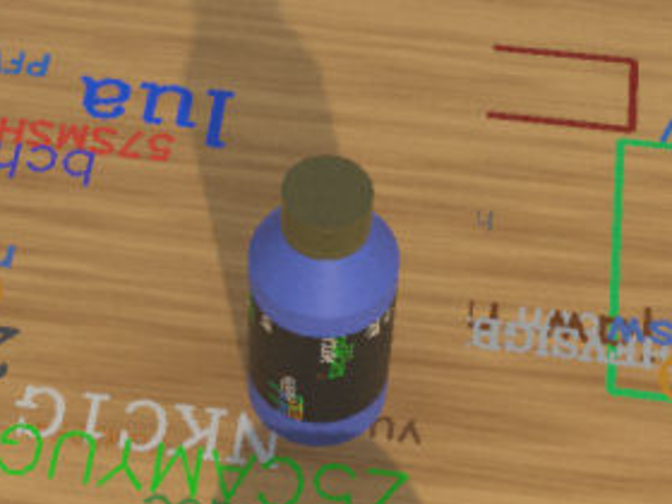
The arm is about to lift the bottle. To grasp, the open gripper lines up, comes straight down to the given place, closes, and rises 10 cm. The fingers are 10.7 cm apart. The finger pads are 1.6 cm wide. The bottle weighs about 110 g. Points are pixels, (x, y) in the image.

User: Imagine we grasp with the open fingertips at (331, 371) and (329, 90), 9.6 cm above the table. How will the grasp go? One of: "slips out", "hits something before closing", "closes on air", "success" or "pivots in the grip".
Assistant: success
